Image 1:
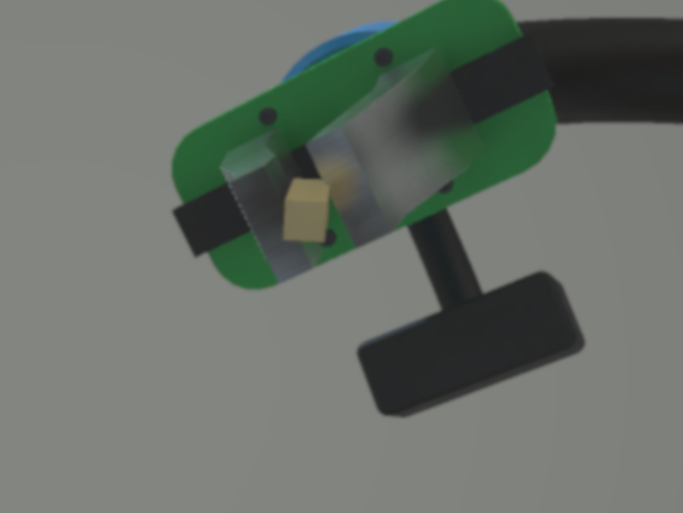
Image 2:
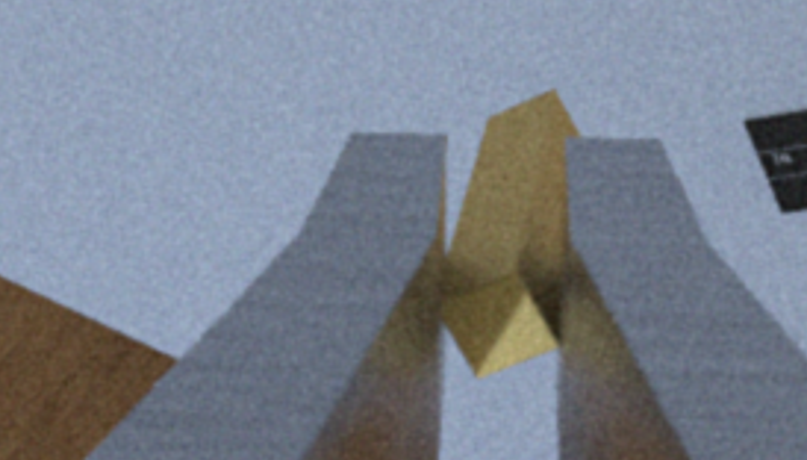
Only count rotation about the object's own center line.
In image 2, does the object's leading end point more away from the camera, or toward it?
away
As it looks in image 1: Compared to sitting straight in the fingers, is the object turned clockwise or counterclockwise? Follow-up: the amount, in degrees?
clockwise, 29°
